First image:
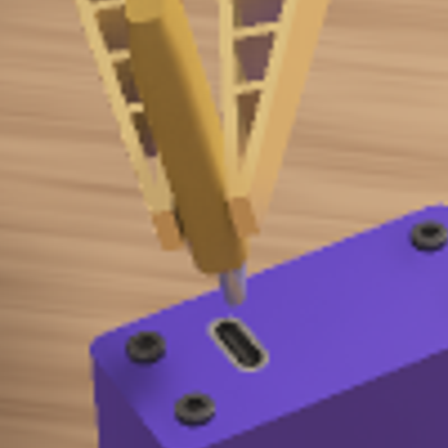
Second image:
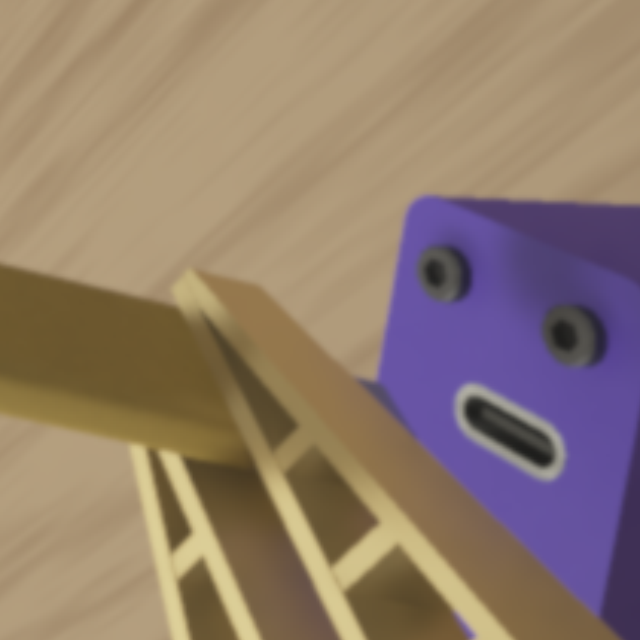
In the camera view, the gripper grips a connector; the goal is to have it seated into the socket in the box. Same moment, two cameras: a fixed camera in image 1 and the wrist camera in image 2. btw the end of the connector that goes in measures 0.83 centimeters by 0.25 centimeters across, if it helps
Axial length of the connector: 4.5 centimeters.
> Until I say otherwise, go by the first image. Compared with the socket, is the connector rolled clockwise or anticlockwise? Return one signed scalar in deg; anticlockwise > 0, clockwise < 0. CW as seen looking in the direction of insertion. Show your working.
Across its tip, its midline runs from (225, 283) to (246, 279)
Matched to the socket, that would run from (226, 286) to (245, 276)
So it's rolled about 27° clockwise
Final answer: -27
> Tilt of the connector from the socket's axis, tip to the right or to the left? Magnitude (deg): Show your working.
Tip at (235, 281)
30 mm back along its center line: (175, 94)
If it were straight, that would be at (221, 73)
The difference has a component of 47.6 px to the left
At about 9.21 px/mm, that's 47.6 / 9.21 = 5.2 mm
Its tail end leans asin(5.2 / 30) = 10° that way, so its tip points to the right
Final answer: 10 degrees right
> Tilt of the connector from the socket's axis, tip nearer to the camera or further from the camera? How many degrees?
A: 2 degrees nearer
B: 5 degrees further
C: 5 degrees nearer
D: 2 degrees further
B
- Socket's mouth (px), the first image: (238, 344)
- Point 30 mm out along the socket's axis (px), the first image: (225, 141)
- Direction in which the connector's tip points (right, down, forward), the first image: [0.14, 0.75, 0.65]
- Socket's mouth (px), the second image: (508, 430)
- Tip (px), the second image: (397, 429)
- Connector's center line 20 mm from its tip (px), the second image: (168, 376)
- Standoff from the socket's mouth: 9.5 mm
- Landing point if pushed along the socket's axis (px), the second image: (507, 431)
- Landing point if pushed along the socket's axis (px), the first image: (240, 344)
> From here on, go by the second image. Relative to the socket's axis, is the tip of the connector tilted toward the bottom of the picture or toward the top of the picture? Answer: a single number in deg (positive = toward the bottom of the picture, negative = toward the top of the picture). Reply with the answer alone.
10
